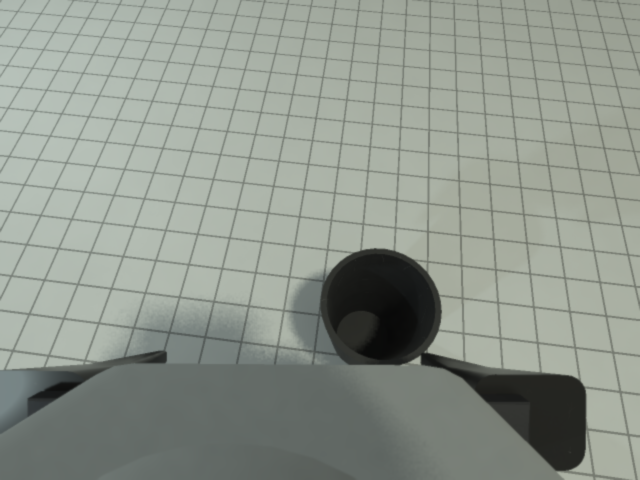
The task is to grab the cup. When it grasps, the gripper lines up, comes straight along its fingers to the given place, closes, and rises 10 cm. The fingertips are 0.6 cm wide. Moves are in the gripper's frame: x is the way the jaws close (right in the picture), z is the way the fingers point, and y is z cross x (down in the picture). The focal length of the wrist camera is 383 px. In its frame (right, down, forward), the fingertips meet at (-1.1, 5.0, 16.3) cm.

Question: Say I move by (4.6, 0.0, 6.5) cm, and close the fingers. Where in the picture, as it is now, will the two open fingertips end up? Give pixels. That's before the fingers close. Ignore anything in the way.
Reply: (287, 323) and (468, 324)

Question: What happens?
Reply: It's held firmly, and lifts cleanly.
